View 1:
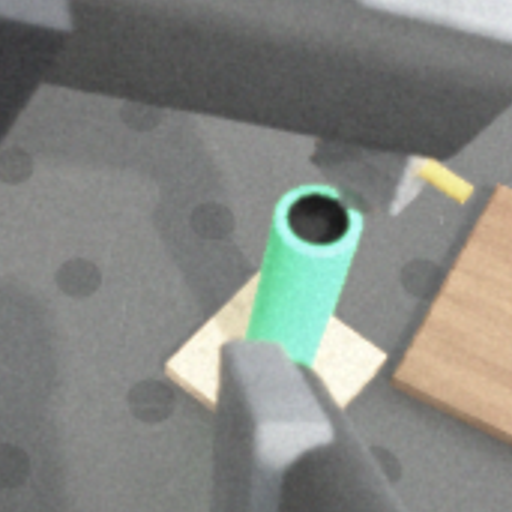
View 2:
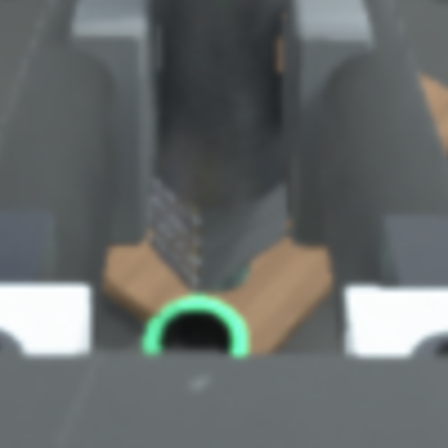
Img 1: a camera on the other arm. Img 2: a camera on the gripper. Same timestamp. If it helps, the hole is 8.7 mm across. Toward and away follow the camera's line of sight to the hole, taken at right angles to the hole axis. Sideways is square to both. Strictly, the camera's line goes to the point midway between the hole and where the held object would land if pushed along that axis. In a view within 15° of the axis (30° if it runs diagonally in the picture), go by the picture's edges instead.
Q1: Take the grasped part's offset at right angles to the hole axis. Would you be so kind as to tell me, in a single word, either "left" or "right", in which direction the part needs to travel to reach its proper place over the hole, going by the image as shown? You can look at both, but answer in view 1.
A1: left
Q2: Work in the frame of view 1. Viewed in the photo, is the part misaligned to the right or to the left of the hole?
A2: Right
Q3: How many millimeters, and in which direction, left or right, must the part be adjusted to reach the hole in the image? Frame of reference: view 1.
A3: 5 mm, left
